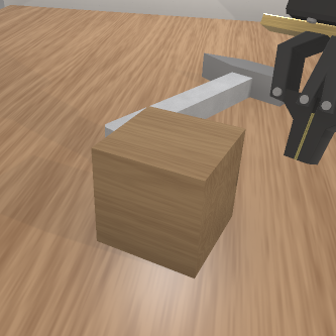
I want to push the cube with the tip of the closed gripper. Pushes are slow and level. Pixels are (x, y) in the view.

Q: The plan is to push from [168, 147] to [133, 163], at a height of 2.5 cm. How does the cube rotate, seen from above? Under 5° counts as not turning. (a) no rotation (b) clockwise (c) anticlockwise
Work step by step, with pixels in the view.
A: In the view, it goes mostly left.
The center of mass is at [169, 185]. Projected to the push's height, it's at [169, 193].
The push's line passes above the center of mass.
Pushing left, above the center of mass, turns it counterclockwise.
Answer: c
